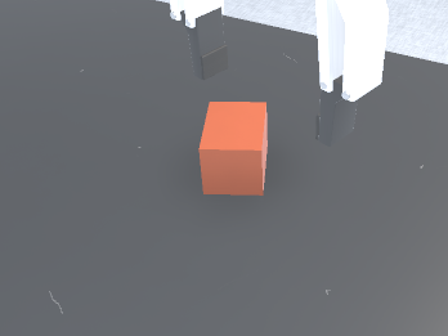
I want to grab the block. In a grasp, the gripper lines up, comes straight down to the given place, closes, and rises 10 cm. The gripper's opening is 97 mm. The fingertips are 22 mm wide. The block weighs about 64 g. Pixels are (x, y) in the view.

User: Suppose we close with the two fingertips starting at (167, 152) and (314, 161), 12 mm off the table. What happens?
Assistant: It's held firmly, and lifts cleanly.
